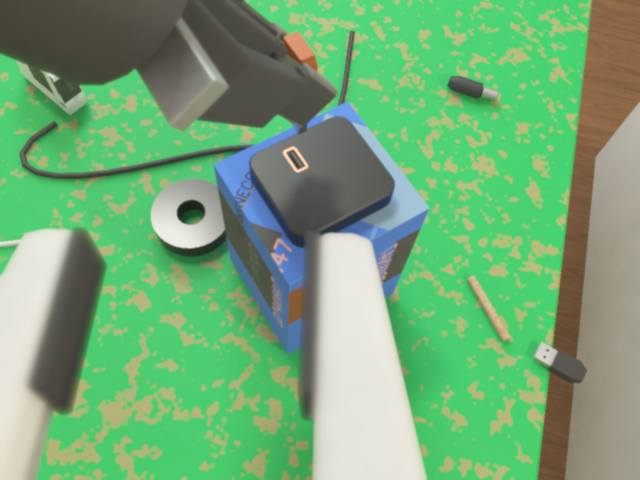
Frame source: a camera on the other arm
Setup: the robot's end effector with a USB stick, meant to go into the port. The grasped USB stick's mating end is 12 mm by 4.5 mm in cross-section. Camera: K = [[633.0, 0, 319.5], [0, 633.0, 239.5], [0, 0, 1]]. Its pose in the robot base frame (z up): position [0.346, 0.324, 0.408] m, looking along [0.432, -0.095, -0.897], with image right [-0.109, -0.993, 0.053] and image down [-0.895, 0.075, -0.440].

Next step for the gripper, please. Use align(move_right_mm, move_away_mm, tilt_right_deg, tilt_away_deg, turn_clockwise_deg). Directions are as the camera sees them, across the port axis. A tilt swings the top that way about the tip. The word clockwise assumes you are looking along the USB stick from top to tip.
align(0.1, 0.0, 0, 0, 0)

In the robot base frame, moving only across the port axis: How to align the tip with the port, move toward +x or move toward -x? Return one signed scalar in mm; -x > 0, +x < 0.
0

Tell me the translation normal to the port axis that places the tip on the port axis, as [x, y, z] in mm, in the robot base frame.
[0.0, -0.1, 0.0]

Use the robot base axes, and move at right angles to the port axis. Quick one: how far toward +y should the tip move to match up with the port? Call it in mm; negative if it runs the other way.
0

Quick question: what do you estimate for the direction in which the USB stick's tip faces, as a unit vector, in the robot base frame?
[0.00, 0.00, -1.00]
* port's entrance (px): (295, 159)
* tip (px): (296, 124)
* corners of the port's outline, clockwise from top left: (284, 152), (293, 148), (306, 166), (297, 170)
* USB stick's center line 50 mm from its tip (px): (299, 47)
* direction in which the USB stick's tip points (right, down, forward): [-0.05, 0.44, 0.90]
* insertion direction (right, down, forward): [-0.05, 0.44, 0.90]
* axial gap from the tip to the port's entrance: 30 mm
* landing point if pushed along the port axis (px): (295, 159)
